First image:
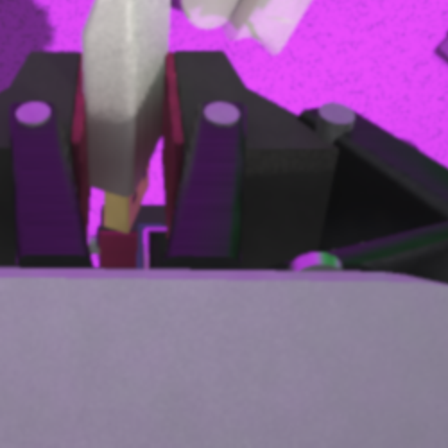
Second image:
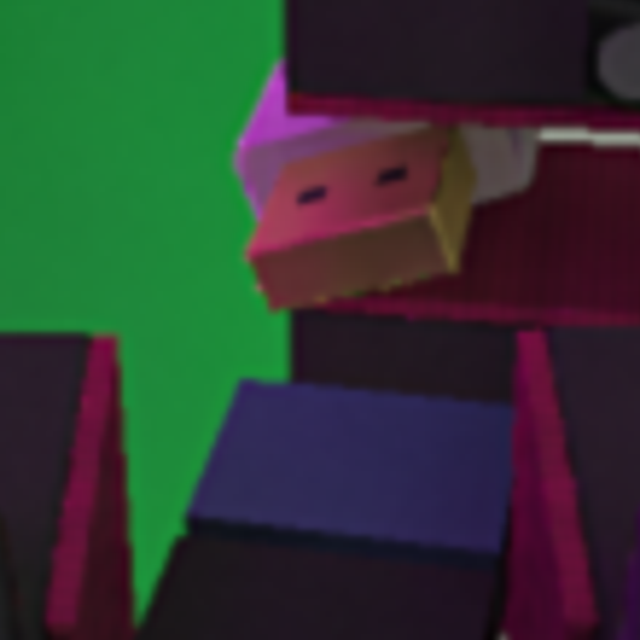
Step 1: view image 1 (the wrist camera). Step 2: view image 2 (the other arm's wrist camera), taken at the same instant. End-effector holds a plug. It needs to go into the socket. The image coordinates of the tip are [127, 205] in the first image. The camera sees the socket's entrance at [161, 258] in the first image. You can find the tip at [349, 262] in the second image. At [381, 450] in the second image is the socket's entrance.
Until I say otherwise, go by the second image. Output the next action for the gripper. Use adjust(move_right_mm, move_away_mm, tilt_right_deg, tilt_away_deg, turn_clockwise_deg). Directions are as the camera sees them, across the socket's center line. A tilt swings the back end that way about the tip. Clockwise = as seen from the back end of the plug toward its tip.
adjust(5.1, 5.0, 1, -1, -20)
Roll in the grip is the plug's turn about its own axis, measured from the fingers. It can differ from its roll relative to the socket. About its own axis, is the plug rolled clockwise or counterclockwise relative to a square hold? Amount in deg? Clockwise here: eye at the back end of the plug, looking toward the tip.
20.2° clockwise
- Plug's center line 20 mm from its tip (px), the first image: [128, 119]
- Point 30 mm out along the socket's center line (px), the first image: [166, 135]
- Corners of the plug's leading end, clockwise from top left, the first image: [127, 178], [150, 185], [128, 234], [103, 226]
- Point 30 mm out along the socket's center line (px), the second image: [454, 198]
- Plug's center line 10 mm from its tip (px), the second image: [375, 184]
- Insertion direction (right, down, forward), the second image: [-0.21, 0.47, -0.86]
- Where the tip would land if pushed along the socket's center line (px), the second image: [317, 352]
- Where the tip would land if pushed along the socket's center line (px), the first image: [127, 241]
